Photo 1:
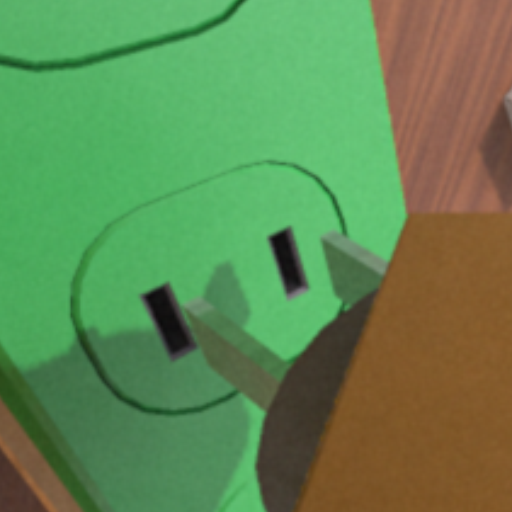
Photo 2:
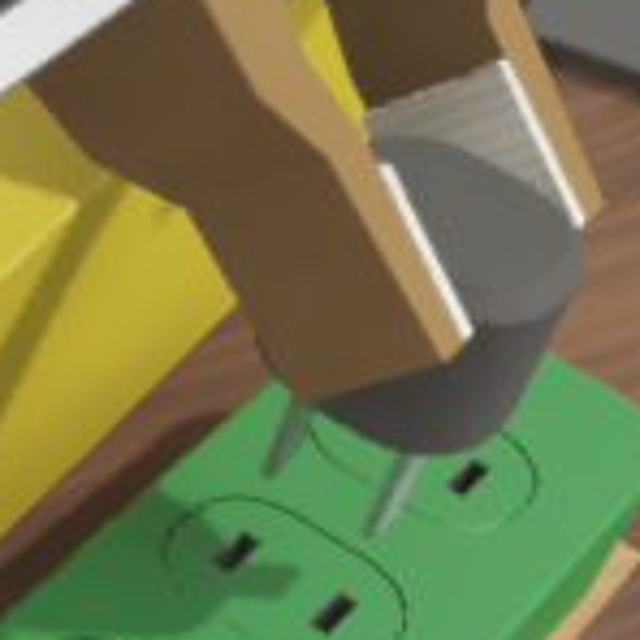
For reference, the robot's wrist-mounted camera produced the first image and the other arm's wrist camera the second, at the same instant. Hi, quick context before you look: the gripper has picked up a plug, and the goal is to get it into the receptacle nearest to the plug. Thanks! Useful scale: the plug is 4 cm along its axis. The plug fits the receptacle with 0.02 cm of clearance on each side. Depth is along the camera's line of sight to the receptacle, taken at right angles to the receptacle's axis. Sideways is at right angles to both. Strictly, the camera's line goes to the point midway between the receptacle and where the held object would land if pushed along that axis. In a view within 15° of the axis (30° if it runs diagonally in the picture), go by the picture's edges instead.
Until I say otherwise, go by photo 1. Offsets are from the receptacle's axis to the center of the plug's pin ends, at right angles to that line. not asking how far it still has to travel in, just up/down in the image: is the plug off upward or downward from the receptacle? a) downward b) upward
b
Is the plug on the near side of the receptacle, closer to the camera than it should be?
Yes
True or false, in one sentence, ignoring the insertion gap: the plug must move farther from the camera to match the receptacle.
True, it must move farther from the camera.
